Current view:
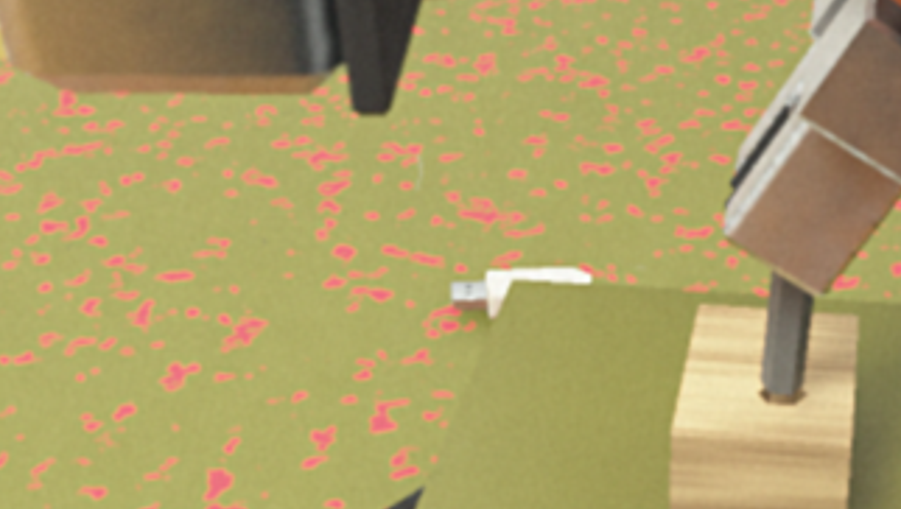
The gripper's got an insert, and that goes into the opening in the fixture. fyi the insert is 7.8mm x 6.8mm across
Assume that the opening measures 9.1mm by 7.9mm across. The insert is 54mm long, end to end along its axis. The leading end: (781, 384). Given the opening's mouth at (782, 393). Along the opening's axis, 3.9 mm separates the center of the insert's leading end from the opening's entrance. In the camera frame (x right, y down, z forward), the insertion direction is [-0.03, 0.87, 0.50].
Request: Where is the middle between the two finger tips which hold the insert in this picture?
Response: (776, 225)
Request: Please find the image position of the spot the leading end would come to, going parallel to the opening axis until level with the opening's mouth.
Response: (780, 403)
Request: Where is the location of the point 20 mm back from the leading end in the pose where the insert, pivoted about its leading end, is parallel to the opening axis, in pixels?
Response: (786, 284)
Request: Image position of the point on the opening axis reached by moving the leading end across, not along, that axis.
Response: (782, 374)
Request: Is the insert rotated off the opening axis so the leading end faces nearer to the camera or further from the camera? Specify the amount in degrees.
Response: Further, 1.5°
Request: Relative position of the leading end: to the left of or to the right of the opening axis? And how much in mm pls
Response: Left, 0.2 mm
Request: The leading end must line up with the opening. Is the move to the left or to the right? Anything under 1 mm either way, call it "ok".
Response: ok
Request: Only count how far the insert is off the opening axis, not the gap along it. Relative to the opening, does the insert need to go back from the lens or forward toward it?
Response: Back from the lens, 3.5 mm.
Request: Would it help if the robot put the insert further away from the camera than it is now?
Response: Yes
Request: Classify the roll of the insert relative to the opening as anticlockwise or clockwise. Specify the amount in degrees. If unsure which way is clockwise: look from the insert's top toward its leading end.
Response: Hard to tell from this view: probably between 24.0° clockwise and 6.0° anticlockwise. A closer look or another angle would help.
